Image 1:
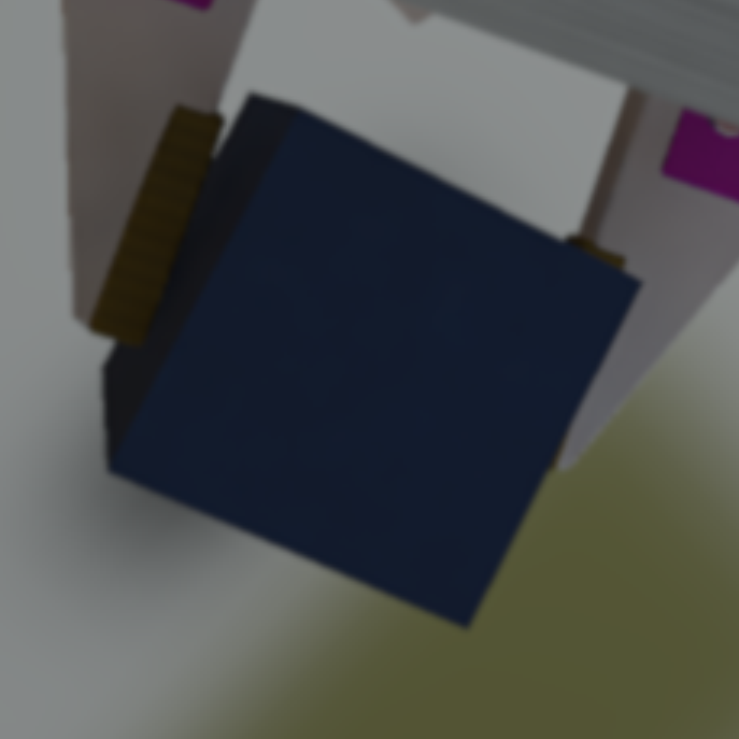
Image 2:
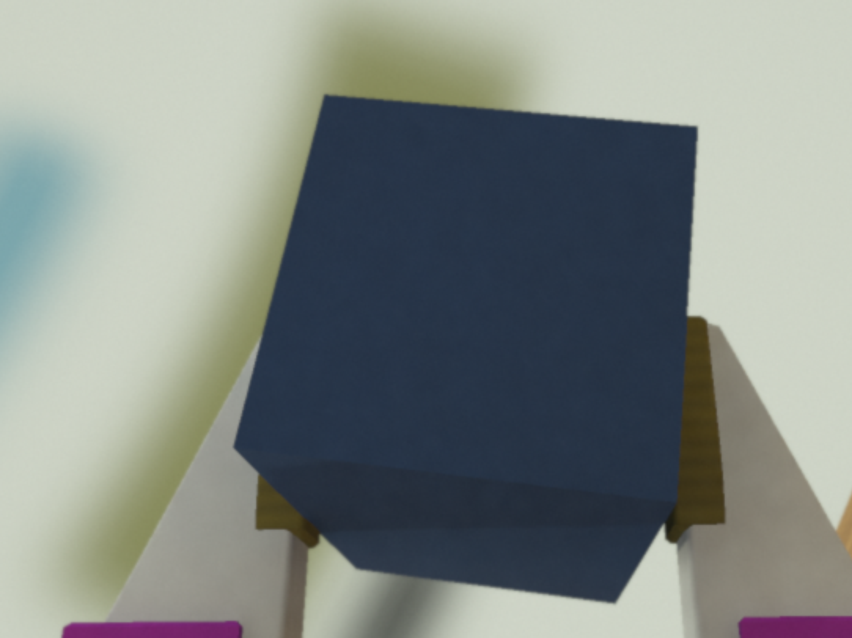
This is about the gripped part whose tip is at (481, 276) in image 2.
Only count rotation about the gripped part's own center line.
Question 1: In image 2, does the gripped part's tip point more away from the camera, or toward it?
Toward
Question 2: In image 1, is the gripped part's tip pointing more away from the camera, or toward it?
Toward
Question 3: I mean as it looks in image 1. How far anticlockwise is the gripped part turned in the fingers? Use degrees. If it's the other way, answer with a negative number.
-8
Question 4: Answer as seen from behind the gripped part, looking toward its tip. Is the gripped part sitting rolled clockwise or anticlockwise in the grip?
Anticlockwise
